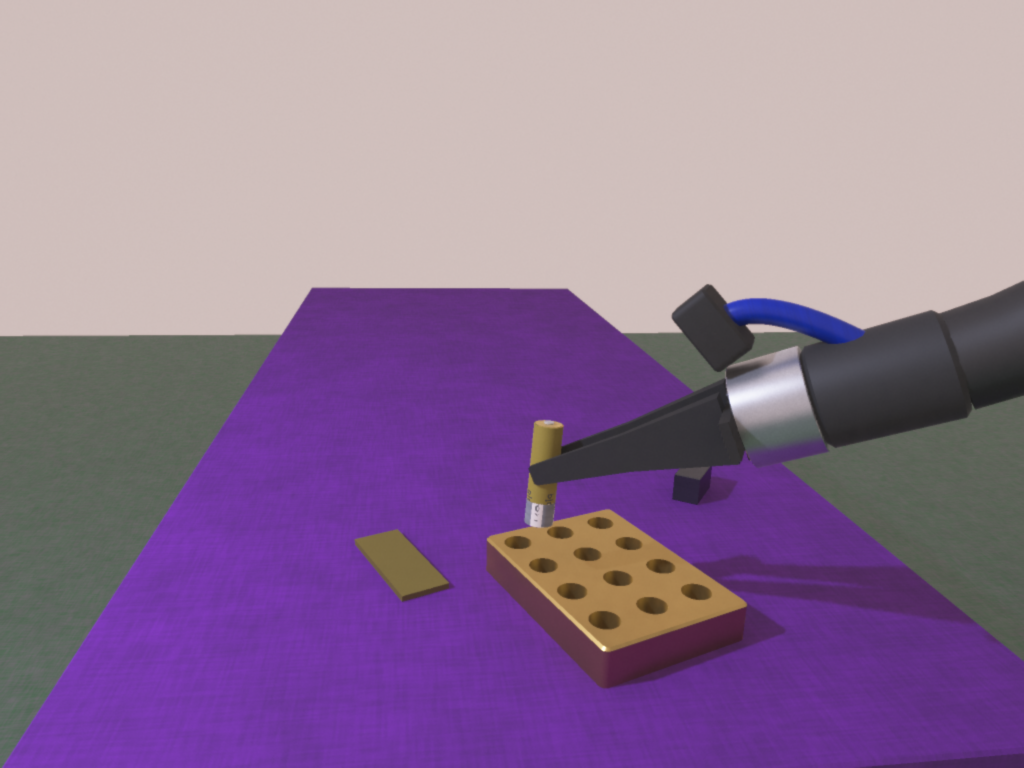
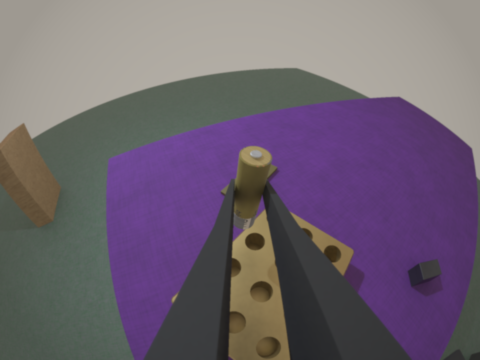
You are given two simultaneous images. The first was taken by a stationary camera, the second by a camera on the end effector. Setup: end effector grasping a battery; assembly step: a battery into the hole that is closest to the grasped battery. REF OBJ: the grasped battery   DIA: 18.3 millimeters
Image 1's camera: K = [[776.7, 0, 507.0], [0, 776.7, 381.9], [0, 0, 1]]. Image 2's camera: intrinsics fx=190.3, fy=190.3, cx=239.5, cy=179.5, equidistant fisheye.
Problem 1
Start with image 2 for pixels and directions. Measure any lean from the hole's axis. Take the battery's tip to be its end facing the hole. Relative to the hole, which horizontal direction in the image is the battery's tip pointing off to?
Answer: Left
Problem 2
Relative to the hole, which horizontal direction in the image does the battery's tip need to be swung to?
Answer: Right
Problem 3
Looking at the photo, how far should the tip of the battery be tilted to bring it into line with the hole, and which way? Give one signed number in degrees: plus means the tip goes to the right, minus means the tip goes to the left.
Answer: 5.8°
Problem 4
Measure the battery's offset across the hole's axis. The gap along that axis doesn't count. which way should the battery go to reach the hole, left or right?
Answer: right
